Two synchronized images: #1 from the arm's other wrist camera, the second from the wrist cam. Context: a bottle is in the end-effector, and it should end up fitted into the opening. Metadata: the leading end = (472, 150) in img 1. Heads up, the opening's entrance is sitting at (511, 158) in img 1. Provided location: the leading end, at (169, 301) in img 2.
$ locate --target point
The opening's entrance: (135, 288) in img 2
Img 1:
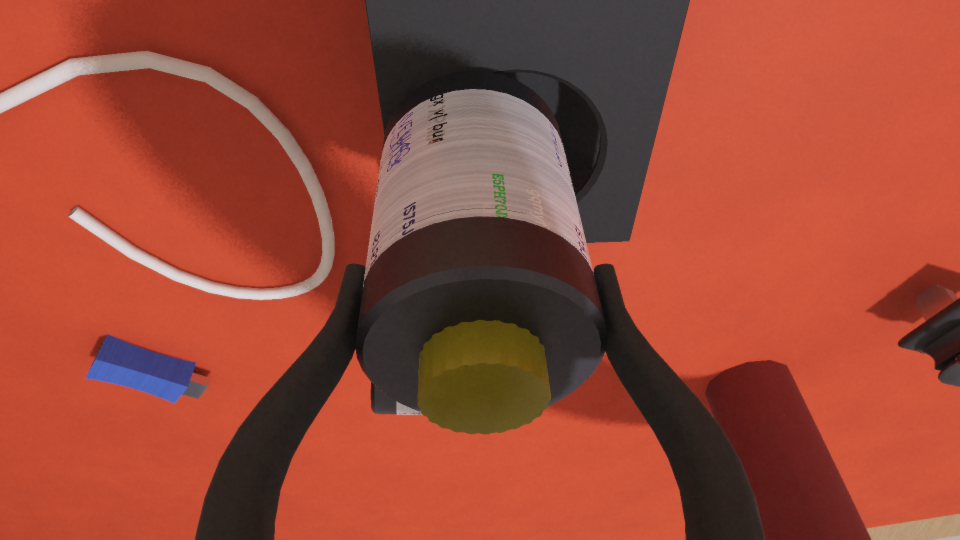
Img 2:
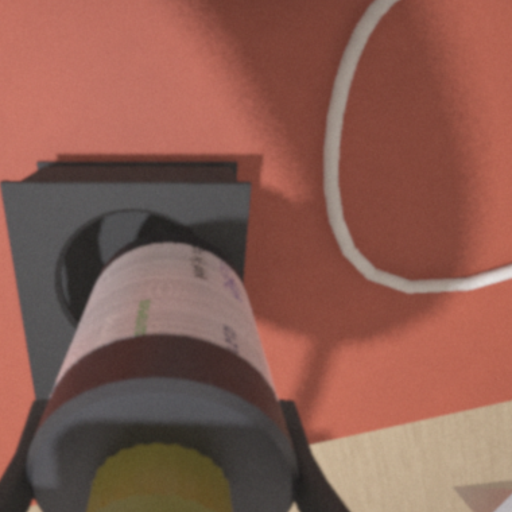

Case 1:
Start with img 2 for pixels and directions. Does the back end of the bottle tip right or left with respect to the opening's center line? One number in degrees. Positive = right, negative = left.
1
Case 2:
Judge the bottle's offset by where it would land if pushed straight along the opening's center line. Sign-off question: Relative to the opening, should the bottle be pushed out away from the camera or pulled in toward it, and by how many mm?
In toward the camera, 3 mm
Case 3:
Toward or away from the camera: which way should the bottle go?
Toward the camera
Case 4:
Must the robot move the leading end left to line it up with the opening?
Yes
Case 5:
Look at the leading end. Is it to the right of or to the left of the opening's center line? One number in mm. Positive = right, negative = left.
15
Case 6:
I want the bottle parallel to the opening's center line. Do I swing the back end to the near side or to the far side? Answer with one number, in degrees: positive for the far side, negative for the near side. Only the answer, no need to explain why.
-1
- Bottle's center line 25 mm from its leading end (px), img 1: (474, 194)
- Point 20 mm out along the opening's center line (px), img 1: (516, 193)
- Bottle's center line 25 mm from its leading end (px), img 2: (168, 333)
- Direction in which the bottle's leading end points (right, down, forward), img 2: [0.04, -0.42, 0.91]
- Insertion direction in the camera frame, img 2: [0.05, -0.41, 0.91]
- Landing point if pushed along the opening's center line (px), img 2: (169, 299)
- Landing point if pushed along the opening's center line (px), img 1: (472, 148)
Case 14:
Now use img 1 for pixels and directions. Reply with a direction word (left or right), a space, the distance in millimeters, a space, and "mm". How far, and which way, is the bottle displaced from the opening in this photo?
left 14 mm
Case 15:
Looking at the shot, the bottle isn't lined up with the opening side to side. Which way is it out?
Left
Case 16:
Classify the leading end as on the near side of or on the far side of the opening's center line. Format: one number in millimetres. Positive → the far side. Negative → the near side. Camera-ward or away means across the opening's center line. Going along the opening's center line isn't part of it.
-6
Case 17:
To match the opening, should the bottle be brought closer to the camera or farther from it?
Farther
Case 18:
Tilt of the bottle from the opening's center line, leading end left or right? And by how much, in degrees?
Right, 1 degree
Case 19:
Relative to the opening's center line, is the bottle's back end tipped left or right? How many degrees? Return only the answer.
Left, 1 degree
